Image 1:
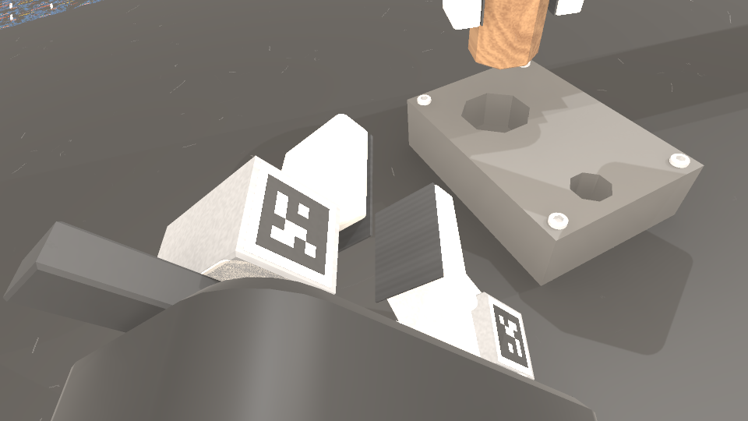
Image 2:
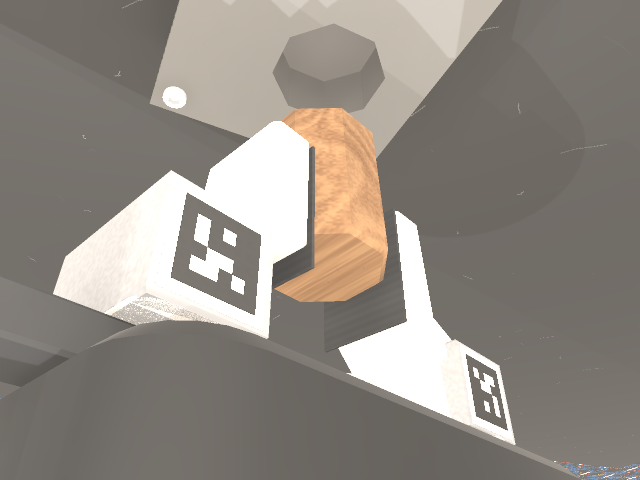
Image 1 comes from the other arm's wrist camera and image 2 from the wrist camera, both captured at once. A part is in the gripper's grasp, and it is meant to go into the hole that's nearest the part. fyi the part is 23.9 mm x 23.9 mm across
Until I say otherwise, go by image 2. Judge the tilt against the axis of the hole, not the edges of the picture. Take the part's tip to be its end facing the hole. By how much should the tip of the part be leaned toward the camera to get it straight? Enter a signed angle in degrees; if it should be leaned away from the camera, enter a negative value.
1.8°

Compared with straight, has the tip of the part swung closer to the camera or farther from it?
farther

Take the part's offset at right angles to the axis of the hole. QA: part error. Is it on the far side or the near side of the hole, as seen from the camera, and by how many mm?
Far side, 1.6 mm

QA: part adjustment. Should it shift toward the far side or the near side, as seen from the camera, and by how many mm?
Near side, 1.6 mm

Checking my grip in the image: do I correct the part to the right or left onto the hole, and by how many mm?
Right, 2.8 mm
